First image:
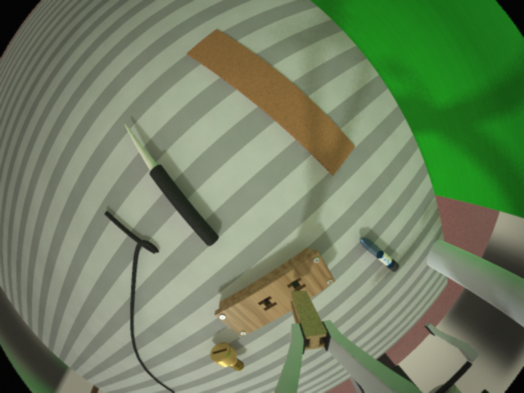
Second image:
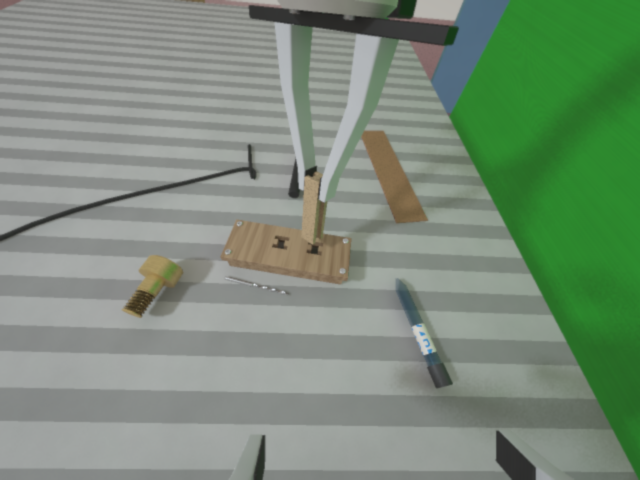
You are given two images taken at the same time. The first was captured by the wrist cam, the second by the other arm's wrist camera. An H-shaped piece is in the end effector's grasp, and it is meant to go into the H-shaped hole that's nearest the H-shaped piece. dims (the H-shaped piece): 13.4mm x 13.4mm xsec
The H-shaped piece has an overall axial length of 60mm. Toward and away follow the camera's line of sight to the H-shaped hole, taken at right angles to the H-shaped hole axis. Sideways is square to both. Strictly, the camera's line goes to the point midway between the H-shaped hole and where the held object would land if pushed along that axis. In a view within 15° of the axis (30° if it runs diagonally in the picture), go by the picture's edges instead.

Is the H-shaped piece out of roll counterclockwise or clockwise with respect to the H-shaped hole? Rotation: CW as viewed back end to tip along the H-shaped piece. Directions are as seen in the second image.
clockwise
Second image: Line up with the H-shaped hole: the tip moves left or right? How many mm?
right, 3.5 mm
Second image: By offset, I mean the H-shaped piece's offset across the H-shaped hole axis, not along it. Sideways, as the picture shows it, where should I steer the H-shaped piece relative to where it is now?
Further right
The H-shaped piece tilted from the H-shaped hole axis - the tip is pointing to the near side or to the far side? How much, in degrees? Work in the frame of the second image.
near side, 13°
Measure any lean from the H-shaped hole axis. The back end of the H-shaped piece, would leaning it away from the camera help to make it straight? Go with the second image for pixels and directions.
No
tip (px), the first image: (298, 297)
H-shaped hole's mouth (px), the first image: (296, 285)
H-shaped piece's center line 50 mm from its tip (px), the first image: (311, 333)
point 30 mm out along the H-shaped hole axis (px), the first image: (307, 306)
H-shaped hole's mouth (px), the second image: (314, 247)
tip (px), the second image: (312, 238)
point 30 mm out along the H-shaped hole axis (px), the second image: (317, 228)
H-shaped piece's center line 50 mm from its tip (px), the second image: (316, 188)
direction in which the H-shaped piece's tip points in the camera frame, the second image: [-0.08, 0.73, 0.68]
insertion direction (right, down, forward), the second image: [-0.06, 0.56, 0.83]
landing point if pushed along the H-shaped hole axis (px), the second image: (311, 246)
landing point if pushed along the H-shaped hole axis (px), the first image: (293, 287)
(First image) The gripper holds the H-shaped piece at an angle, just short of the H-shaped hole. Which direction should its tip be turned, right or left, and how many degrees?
Left, 3 degrees
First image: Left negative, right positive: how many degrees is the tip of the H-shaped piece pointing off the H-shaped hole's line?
3°
